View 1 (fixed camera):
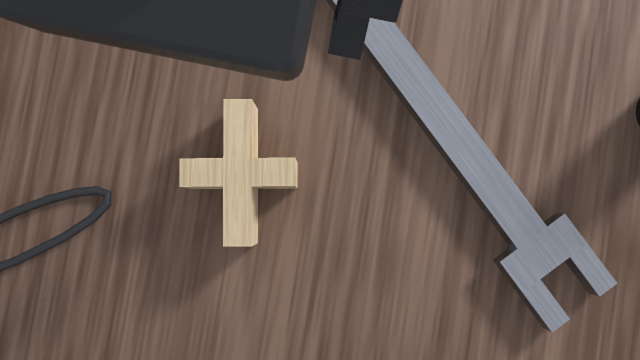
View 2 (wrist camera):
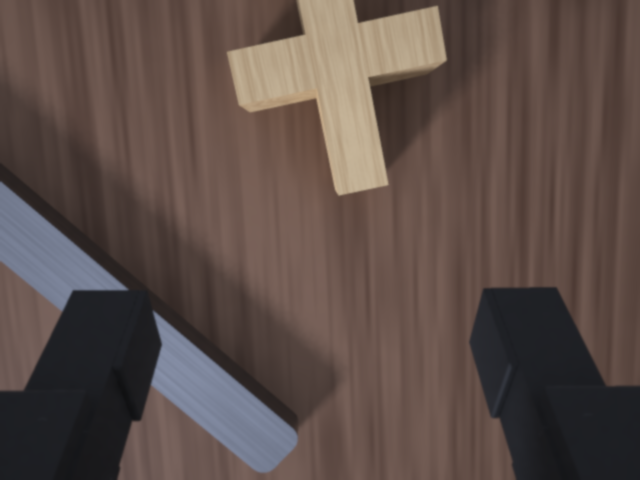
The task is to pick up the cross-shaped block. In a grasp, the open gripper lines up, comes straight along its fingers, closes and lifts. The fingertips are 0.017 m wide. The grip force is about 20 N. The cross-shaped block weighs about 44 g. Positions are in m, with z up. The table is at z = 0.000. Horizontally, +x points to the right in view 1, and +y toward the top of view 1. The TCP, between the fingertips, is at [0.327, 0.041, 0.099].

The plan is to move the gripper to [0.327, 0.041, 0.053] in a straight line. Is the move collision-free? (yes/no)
yes
